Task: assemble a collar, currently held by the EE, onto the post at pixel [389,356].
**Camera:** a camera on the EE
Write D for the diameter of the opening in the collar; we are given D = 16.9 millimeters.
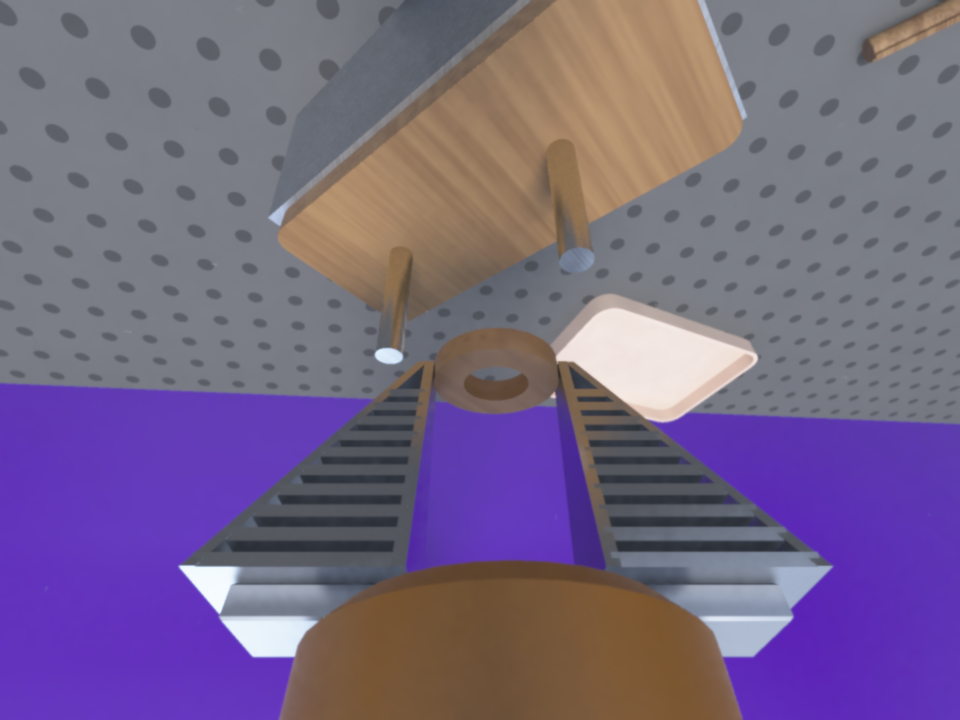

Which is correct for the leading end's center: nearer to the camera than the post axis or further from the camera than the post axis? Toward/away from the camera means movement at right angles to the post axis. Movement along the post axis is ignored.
Nearer
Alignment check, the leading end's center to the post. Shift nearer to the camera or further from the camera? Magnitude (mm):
Further, 8 mm
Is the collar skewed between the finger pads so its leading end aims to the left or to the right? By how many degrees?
0 deg
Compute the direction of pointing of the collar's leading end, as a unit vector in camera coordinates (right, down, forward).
[0.00, -0.83, 0.56]
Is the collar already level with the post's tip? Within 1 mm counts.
No
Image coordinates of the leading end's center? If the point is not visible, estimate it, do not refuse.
[495, 364]
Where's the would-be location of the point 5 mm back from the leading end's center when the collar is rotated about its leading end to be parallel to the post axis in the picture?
[496, 380]
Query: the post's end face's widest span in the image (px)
28 px
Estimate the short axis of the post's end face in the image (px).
15 px
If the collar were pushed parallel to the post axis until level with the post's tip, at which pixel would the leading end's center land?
[495, 345]
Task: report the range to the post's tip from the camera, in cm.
14.4 cm
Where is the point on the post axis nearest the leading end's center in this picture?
[386, 374]
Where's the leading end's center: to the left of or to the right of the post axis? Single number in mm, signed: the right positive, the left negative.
29
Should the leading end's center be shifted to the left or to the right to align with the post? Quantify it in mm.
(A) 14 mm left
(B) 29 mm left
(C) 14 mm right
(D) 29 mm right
B
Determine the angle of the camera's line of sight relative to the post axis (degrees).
56 deg
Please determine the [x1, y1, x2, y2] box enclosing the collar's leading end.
[435, 327, 556, 394]
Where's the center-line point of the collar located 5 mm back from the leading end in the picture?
[496, 380]
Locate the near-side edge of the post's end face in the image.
[388, 348]
